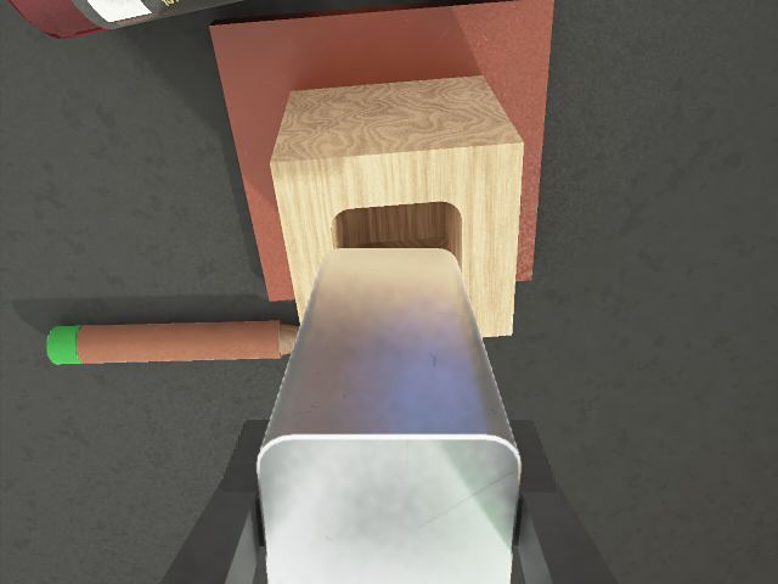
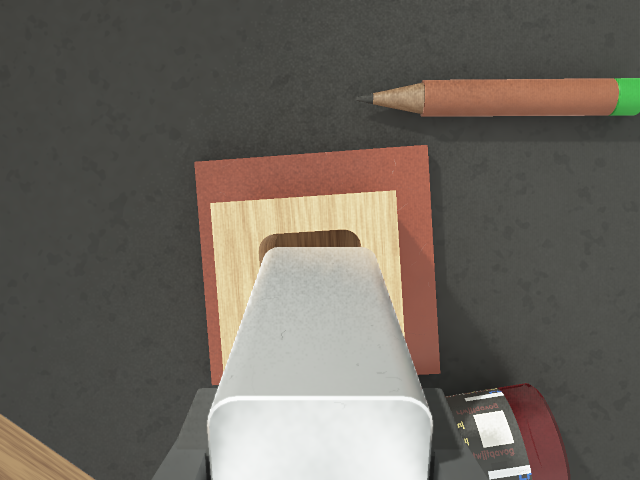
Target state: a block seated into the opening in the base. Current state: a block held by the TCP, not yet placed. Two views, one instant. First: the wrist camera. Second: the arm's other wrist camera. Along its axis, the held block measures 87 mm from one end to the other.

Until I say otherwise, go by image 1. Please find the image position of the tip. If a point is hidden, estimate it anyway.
(388, 312)
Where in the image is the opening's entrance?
(398, 261)
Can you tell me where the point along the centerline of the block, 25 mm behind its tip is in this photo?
(388, 353)
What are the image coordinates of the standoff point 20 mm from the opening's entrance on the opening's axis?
(402, 297)
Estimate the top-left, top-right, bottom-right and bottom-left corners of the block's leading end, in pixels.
(320, 249), (457, 249), (452, 370), (325, 370)
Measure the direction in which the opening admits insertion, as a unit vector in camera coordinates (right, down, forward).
[-0.05, -0.57, 0.82]
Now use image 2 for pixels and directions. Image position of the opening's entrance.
(311, 282)
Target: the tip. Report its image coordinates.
(320, 299)
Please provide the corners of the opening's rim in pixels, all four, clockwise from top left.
(257, 234), (360, 228), (366, 330), (264, 336)
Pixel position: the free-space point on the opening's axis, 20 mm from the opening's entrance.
(308, 290)
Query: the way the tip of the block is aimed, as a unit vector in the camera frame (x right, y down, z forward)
[0.00, -0.27, 0.96]
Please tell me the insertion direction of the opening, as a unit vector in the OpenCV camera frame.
[0.05, -0.05, 1.00]
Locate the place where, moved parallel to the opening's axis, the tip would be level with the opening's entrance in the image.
(323, 287)
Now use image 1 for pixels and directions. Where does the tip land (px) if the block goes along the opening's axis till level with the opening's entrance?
(384, 257)
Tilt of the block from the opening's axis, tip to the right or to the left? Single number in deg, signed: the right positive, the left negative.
+1
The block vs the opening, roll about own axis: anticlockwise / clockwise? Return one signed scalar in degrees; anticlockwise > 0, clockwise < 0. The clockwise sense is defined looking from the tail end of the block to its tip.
-4
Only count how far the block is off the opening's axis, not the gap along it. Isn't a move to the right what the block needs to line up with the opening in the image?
Yes
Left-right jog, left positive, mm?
-4.4 mm
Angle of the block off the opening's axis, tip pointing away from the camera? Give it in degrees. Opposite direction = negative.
+13
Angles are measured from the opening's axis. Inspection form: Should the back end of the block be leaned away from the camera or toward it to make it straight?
The back end should be leaned 13° away from the camera.
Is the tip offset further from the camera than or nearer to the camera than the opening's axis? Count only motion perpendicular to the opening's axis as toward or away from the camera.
nearer
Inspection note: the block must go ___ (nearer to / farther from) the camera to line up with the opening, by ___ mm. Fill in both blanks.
Farther from, 2.1 mm
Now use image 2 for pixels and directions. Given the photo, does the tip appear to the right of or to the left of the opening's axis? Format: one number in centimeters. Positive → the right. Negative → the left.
+0.46
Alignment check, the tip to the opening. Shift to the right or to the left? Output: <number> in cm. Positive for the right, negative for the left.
-0.46
